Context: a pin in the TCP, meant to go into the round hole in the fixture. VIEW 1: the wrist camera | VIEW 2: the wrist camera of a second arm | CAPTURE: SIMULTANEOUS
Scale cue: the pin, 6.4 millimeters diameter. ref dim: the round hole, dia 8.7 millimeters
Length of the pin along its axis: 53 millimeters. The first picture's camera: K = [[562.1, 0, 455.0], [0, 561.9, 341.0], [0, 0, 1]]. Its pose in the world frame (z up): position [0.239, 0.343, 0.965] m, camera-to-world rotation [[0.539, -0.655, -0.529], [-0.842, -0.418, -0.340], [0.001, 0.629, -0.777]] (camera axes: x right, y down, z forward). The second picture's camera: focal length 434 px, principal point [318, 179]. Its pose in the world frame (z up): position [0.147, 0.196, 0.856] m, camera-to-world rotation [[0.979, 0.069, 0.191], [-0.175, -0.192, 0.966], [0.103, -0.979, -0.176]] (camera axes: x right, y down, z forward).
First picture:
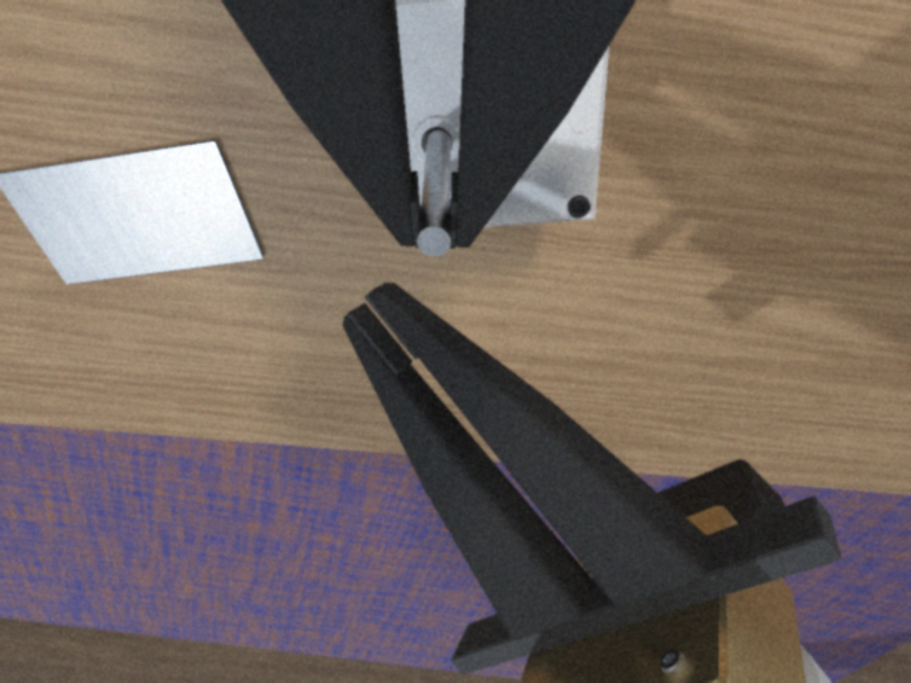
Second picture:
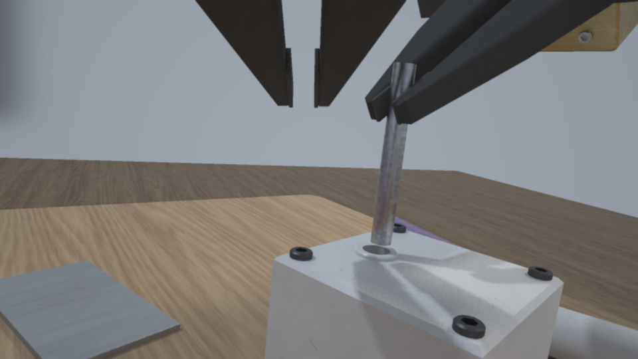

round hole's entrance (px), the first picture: [437, 143]
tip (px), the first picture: [438, 142]
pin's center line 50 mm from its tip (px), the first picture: [434, 233]
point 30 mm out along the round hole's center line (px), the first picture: [433, 189]
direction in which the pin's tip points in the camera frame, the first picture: [-0.01, -0.63, 0.78]
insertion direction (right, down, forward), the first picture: [0.00, -0.63, 0.78]
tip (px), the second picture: [380, 242]
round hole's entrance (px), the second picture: [376, 249]
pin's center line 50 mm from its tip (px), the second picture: [403, 75]
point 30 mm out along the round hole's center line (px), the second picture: [389, 152]
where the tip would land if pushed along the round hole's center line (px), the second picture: [379, 249]
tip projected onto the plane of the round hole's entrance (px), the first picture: [439, 139]
